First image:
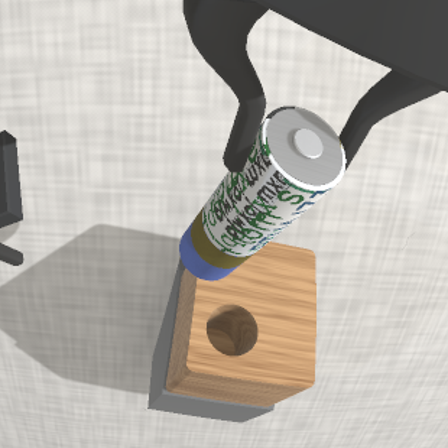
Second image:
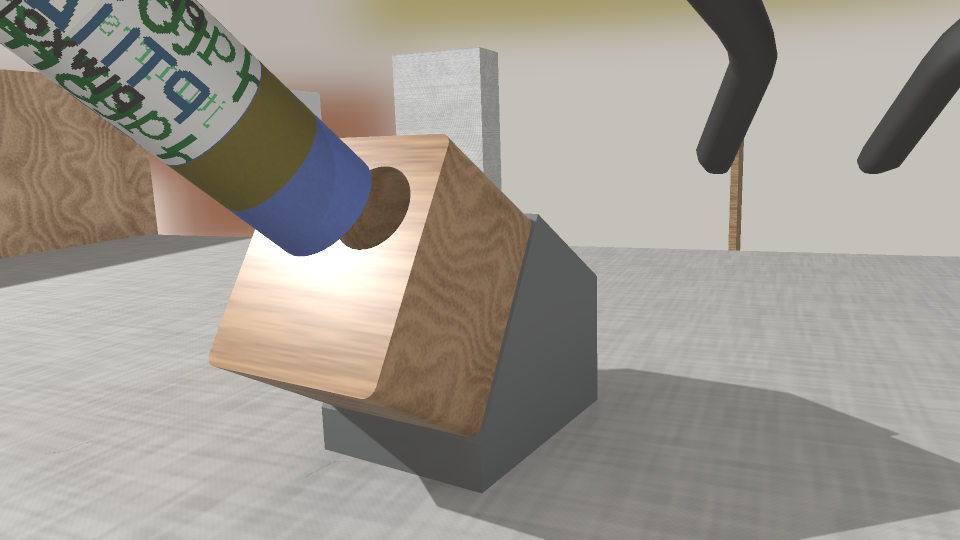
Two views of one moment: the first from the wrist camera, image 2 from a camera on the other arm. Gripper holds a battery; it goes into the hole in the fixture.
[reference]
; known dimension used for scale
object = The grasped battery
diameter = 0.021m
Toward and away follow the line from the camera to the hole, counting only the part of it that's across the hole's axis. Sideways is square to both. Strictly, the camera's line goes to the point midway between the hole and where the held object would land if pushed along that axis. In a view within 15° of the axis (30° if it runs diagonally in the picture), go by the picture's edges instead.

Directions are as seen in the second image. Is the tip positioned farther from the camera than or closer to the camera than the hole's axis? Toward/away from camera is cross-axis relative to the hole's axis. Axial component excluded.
Closer
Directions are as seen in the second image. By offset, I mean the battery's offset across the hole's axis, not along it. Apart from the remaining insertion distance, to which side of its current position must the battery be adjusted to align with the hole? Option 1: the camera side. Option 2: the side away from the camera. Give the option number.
2
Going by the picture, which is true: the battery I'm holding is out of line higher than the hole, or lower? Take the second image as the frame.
lower
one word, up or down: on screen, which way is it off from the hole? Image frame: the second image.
down
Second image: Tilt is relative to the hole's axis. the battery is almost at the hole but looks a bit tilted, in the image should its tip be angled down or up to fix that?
its tip should be angled up.
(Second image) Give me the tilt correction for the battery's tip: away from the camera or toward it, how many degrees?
Away from the camera, 8°
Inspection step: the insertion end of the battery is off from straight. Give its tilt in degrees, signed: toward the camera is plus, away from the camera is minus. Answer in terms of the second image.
8°
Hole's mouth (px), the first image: (232, 329)
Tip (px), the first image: (208, 251)
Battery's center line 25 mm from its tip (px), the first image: (234, 224)
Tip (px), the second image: (325, 206)
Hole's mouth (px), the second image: (371, 207)
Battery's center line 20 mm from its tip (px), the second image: (241, 136)
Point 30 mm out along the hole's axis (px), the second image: (282, 141)
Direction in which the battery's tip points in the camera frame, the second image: [0.51, 0.49, 0.71]
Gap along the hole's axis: 31 mm
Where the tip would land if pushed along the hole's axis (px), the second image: (421, 271)
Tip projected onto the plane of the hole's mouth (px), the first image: (189, 287)
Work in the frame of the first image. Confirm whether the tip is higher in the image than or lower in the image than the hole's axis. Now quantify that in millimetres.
18 mm higher
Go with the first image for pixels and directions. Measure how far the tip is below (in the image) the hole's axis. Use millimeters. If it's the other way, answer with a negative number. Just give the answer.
-18
